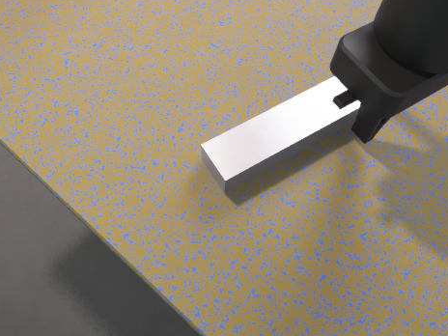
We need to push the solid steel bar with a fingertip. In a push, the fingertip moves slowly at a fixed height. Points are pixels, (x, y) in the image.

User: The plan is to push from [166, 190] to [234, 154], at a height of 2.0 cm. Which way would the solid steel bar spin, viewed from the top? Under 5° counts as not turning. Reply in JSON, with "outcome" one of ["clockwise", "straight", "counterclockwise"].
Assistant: {"outcome": "straight"}

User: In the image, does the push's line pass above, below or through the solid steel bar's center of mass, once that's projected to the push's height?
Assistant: Through it
